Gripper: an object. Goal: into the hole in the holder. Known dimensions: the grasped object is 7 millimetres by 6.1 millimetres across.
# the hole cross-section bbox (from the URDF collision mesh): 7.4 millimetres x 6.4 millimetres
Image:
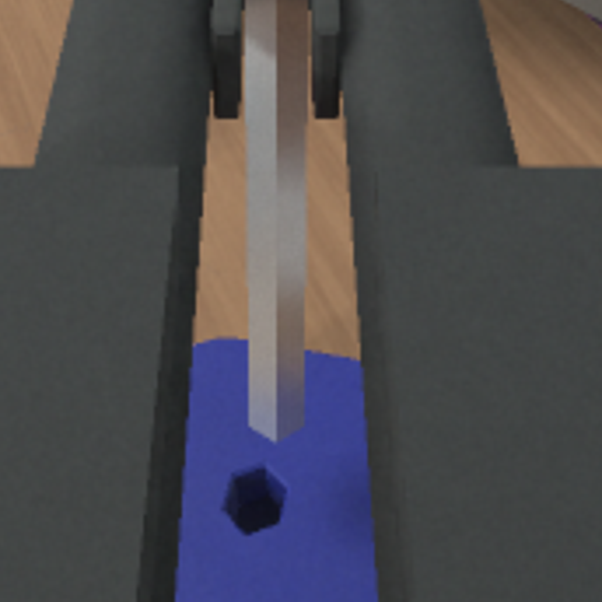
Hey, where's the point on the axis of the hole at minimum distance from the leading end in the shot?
[244, 428]
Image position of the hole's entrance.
[255, 498]
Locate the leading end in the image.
[276, 413]
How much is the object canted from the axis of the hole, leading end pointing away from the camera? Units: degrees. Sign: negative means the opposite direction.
0
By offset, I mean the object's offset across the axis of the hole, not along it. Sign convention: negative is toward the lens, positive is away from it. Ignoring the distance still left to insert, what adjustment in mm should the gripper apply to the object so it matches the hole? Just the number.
-0.8
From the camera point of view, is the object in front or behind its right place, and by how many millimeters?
Behind, 0.8 mm
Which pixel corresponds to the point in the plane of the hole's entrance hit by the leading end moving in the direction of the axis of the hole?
[287, 482]
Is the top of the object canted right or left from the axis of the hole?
right
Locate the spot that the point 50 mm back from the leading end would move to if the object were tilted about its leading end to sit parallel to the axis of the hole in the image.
[222, 61]
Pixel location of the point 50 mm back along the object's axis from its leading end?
[276, 52]
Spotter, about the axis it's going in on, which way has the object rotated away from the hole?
Counterclockwise
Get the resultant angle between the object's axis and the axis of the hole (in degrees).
6 deg
